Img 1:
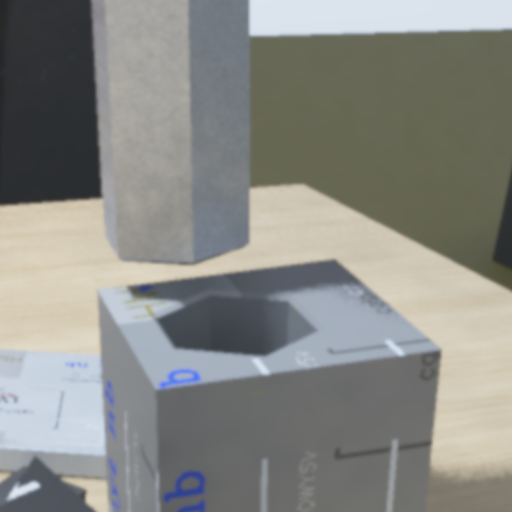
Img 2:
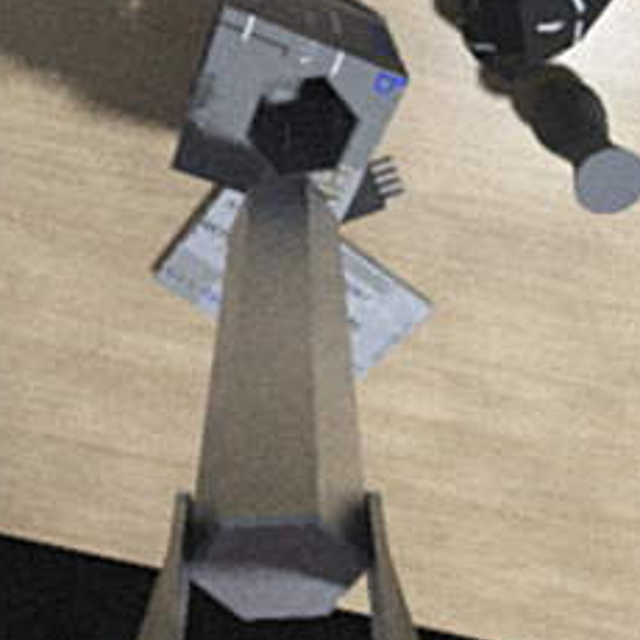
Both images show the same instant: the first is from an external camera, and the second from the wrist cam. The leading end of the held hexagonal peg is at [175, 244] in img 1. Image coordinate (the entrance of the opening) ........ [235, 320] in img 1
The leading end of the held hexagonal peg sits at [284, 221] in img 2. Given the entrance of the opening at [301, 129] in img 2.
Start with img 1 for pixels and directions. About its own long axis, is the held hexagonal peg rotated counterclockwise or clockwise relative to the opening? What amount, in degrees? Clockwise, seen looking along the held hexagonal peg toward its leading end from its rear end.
3° clockwise

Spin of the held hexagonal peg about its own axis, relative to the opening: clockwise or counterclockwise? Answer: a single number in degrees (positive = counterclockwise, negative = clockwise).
-3

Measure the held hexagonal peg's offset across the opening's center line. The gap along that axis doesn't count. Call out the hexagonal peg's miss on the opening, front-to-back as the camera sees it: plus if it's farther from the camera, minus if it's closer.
+25.7 mm

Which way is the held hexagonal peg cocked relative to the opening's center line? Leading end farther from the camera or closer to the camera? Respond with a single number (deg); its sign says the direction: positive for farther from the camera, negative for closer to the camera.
-2

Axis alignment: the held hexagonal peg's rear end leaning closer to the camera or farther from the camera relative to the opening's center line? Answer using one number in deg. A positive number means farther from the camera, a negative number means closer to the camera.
2

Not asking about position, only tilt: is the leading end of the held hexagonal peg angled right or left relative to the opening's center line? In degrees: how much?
1° right
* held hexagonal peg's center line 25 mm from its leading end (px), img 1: [172, 138]
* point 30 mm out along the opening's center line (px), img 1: [236, 187]
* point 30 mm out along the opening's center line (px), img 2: [303, 169]
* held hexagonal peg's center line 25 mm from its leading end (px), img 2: [283, 264]
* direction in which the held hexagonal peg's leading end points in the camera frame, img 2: [0.02, -0.57, 0.82]
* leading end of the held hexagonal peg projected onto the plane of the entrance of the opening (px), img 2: [284, 209]
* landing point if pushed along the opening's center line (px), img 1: [176, 278]

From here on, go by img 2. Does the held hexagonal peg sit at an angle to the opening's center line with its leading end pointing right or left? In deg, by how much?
1° right
